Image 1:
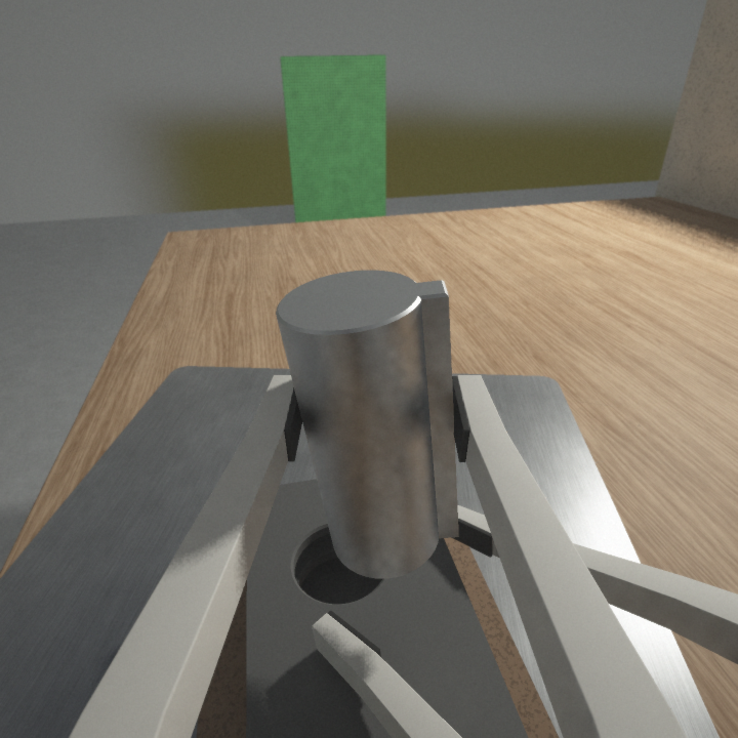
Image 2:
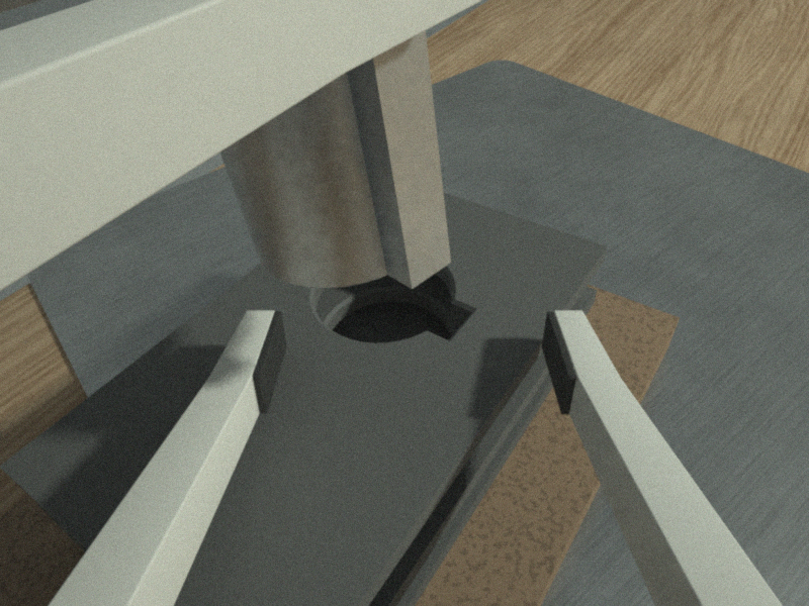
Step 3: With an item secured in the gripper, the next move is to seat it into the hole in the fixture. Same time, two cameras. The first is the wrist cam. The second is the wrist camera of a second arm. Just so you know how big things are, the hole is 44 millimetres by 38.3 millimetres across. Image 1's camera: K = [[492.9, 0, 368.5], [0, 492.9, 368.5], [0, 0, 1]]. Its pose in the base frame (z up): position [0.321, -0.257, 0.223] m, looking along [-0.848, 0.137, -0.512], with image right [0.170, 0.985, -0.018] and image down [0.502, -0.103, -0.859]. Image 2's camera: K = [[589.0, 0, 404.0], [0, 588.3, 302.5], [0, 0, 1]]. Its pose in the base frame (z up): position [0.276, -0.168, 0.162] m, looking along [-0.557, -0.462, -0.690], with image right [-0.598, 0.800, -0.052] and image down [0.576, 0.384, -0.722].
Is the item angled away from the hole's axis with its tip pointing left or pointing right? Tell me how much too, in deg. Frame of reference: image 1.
Right, 6.1°

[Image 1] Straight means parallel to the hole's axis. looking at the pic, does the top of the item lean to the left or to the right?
left

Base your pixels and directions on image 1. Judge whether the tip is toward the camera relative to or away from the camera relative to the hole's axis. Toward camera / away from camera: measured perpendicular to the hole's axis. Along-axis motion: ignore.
Toward

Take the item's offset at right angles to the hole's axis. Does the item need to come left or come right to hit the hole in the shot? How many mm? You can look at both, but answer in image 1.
Left, 17.0 mm

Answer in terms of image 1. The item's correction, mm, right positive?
-17.0 mm

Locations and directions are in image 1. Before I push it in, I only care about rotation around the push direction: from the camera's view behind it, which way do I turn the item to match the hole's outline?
Counterclockwise

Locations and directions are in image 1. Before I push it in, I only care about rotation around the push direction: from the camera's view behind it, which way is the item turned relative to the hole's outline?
Clockwise

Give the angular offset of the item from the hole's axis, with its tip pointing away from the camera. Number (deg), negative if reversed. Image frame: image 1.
0.9

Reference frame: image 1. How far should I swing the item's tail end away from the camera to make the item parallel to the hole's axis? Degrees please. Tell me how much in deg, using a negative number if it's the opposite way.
0.9
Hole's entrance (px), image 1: [340, 559]
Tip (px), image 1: [385, 532]
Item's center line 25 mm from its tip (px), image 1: [376, 477]
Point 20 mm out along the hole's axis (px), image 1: [337, 525]
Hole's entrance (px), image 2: [382, 289]
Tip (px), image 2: [348, 232]
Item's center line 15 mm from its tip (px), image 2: [331, 163]
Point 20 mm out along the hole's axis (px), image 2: [376, 230]
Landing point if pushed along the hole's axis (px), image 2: [368, 366]
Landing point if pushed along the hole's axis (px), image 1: [385, 606]

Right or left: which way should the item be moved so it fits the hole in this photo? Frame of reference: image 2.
right
